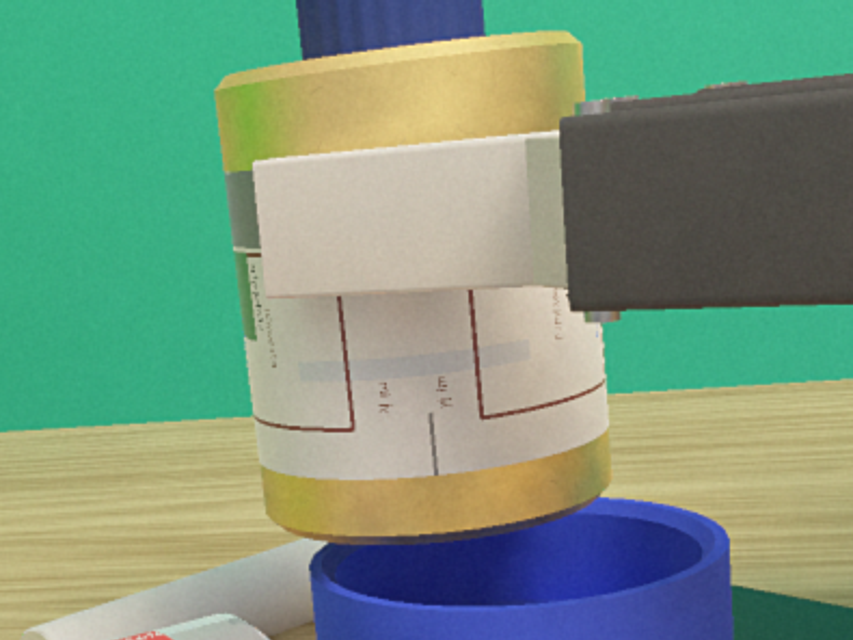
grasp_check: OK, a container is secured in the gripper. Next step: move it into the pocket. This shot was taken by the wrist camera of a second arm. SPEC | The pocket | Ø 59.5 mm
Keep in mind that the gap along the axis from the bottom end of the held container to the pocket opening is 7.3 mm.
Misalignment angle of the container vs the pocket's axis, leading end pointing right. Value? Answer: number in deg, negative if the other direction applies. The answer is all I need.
1
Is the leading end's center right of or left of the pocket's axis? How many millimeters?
12.0 mm left
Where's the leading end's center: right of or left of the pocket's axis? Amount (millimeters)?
12.0 mm left
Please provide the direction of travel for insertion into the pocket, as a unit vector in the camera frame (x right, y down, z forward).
[0.11, 0.97, 0.23]
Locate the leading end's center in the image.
x=437, y=501
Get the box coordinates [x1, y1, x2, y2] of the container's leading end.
[278, 464, 599, 544]
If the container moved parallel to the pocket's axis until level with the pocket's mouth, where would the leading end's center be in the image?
x=440, y=544
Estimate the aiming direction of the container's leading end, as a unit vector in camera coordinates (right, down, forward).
[0.12, 0.97, 0.23]
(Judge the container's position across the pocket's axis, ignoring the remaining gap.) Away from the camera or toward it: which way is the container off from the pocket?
away
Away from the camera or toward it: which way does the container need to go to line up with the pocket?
toward
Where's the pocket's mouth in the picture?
x=514, y=547
